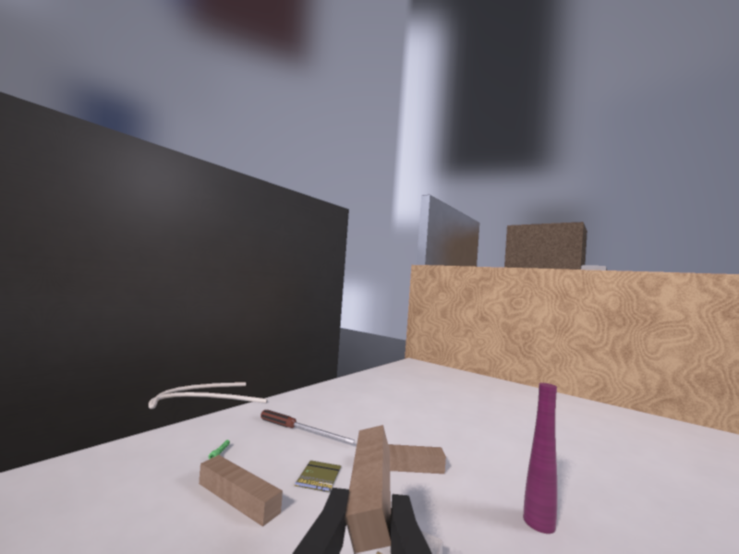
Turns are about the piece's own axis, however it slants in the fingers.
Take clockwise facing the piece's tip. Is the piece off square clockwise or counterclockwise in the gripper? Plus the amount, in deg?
clockwise, 19 degrees
